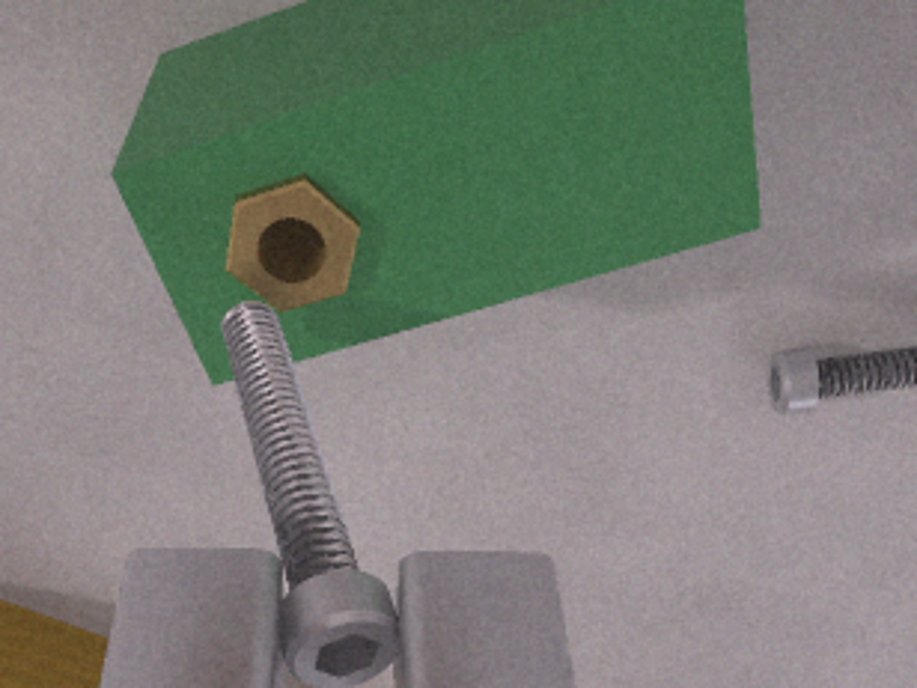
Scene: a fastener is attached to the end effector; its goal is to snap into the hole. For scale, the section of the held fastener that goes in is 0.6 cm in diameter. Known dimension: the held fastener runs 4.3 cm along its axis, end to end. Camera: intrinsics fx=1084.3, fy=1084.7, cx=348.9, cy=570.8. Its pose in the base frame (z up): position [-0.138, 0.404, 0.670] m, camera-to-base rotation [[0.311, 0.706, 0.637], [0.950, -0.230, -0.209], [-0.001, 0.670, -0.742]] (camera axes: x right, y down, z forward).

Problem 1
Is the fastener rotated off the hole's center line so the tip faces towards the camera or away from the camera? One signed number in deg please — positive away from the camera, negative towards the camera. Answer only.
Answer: -4

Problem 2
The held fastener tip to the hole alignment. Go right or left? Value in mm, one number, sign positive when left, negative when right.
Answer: -3.3

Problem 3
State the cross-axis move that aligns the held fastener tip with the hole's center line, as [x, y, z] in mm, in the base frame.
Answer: [-4.9, 6.2, 0.0]

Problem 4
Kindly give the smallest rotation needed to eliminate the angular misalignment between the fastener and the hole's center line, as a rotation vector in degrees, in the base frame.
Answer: [11, -10, 0]

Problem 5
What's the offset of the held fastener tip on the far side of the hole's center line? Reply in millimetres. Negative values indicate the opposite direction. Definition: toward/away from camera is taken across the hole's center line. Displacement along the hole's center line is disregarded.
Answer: 7.2

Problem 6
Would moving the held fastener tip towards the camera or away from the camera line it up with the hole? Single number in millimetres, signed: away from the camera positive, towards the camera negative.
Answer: -7.2

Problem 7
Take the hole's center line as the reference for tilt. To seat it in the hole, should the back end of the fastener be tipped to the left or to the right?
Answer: left

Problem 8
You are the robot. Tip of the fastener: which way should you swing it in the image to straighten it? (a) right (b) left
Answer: a

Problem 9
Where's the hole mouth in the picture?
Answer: [291, 251]

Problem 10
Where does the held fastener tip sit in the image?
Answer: [249, 323]

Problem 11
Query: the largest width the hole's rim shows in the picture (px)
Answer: 69 px

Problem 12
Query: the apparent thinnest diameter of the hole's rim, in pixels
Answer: 64 px

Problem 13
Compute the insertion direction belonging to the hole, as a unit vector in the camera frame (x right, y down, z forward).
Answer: [0.00, -0.67, 0.74]

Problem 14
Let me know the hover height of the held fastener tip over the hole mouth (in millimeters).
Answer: 2.5 mm

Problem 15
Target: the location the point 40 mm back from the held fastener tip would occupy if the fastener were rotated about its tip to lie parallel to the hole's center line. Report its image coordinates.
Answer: [212, 594]

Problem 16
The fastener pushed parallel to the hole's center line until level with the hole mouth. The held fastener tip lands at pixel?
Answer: [251, 311]

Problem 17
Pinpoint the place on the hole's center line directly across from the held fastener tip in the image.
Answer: [290, 262]
